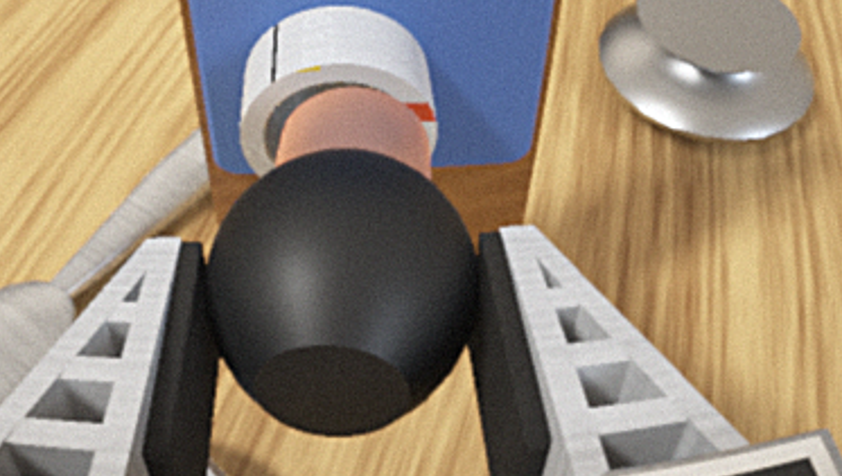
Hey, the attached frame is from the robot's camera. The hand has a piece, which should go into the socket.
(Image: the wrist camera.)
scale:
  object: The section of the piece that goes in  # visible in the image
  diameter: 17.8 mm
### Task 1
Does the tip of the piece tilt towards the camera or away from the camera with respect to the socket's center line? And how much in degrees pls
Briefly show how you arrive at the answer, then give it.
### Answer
If it were straight, the piece would be seen about 45° from end-on
It's seen about 36° from end-on
Its tail end leans 45 - 36 = 9° towards the camera, so its tip points away from the camera
So: Away, 9°
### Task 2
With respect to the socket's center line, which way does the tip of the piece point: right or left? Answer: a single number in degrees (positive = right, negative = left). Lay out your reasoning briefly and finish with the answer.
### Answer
Tip at (355, 146)
30 mm back along its center line: (337, 333)
If it were straight, that would be at (366, 363)
The difference has a component of 27.4 px left
At about 10.72 px/mm, that's 27.4 / 10.72 = 2.6 mm
Its tail end leans asin(2.6 / 30) = 5° that way, so its tip points right
So: 5
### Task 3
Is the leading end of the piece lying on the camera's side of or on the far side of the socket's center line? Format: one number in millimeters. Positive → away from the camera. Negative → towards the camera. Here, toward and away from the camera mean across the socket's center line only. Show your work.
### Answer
Tip at (355, 146), socket at (338, 139)
Gap along the axis ≈ 4.5 mm
Pushed straight in, it lands at (353, 121)
Its miss has a component of 17.2 px towards the camera
Scale that way ≈ 5.74 px/mm
Offset = 17.2 / 5.74 = 3.0 mm
So: -3.0
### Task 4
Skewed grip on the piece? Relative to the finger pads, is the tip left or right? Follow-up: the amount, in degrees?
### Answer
Right, 5°
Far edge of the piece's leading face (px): (356, 201)
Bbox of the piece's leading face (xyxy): [285, 87, 425, 200]
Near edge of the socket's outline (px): (335, 83)
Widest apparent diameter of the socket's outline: 147 px
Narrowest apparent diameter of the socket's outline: 104 px
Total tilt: 11°
